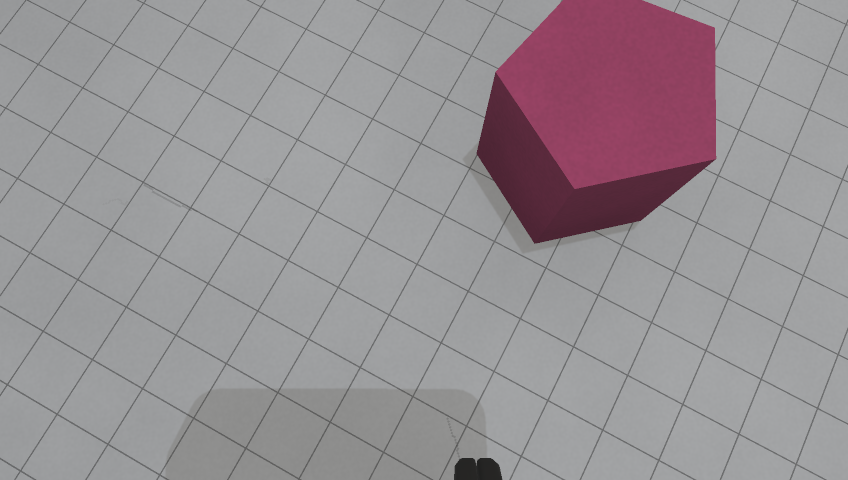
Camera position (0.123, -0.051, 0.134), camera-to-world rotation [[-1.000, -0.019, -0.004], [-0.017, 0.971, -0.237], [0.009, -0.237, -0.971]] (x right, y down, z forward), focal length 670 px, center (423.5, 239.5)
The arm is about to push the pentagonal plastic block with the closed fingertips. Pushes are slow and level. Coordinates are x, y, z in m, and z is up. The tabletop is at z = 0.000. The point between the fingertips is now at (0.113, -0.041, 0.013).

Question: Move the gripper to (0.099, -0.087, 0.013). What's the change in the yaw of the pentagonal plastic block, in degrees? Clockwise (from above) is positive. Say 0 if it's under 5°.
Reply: 0
